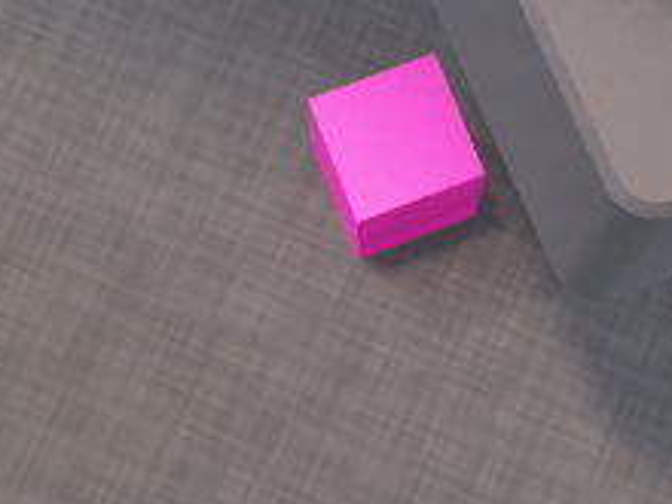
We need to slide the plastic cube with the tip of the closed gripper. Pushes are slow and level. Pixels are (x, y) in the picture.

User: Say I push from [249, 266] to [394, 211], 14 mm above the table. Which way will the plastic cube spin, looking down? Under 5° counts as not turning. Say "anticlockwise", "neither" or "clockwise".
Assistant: anticlockwise
